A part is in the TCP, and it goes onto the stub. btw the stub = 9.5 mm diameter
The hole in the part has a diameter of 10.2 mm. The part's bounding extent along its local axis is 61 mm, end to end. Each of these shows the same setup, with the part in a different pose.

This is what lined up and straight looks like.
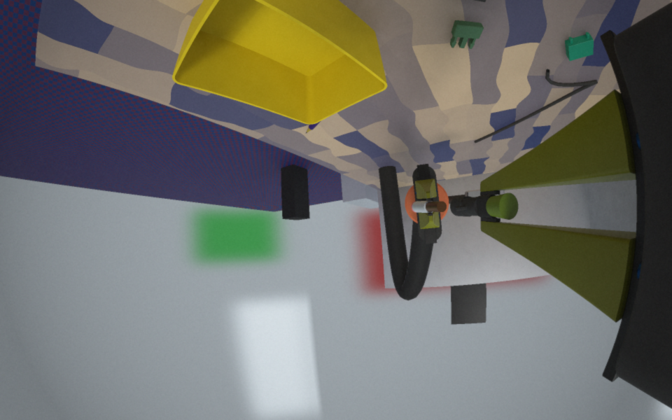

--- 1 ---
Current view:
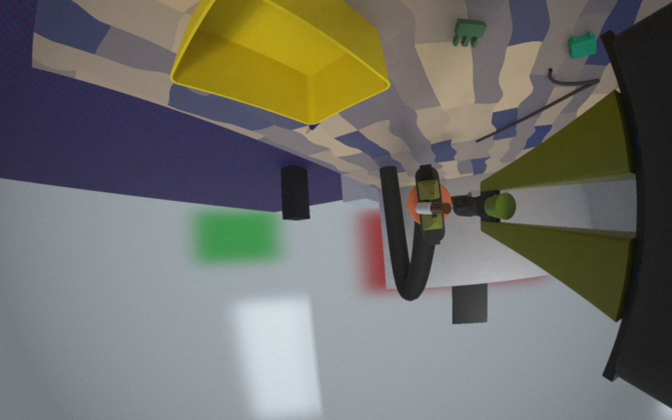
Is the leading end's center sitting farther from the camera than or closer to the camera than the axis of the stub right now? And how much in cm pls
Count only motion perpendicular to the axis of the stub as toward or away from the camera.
0.00 cm
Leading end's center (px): (460,206)
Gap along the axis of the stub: 2.46 cm

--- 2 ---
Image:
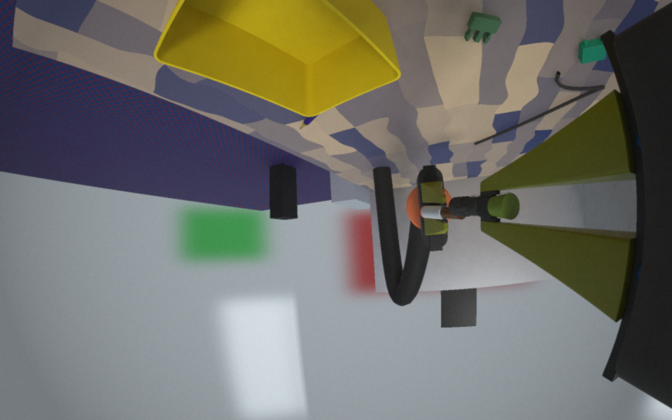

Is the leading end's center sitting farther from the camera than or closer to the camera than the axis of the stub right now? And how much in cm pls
Closer, 0.61 cm
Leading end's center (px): (456,206)
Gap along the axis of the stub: 0.18 cm

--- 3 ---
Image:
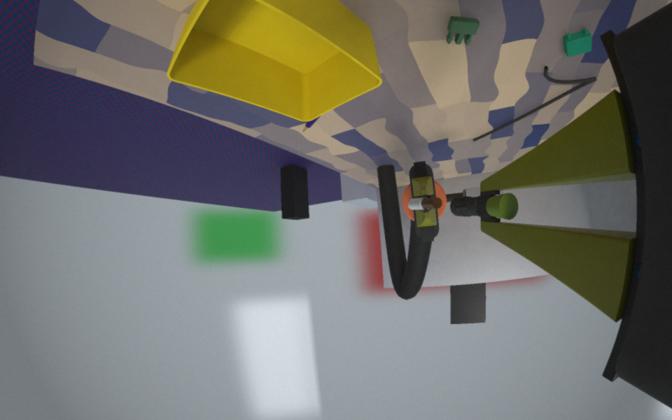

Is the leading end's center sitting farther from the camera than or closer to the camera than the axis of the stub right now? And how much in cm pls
Farther, 0.52 cm
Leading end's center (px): (458,206)
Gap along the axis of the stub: 2.77 cm

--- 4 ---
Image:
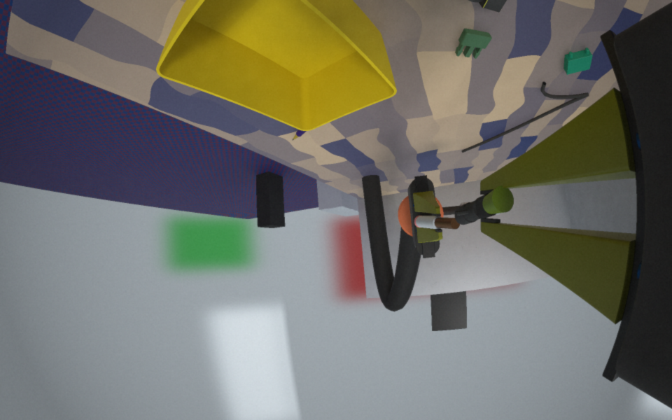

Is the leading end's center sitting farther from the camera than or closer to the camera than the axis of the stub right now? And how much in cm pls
Closer, 0.43 cm
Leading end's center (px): (462,215)
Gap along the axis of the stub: 1.63 cm
